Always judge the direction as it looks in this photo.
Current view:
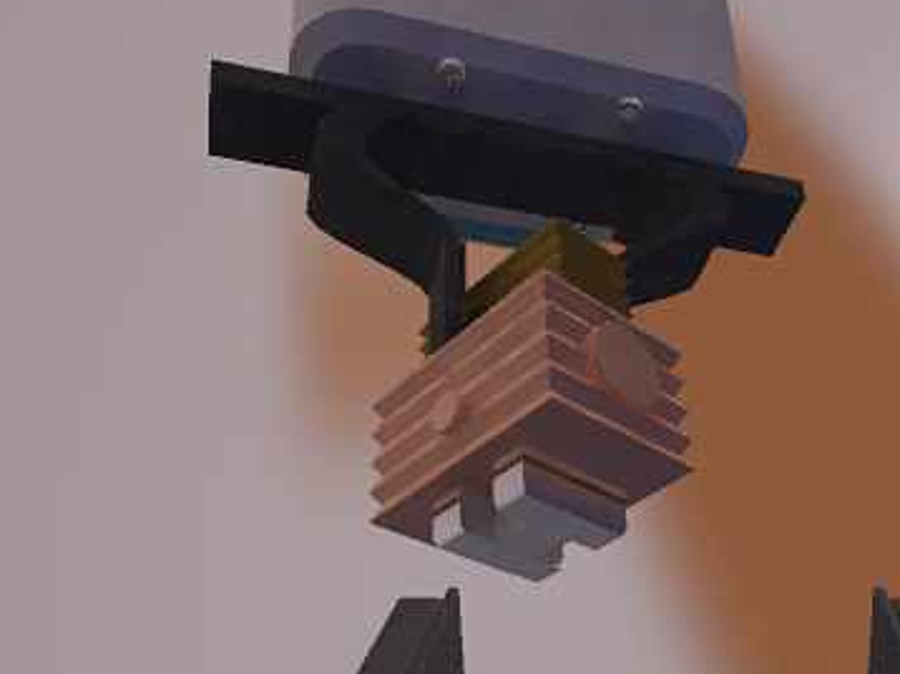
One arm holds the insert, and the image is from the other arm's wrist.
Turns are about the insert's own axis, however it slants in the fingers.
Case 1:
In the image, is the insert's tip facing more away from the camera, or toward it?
toward
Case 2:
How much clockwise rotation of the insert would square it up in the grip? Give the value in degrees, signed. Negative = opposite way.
-27
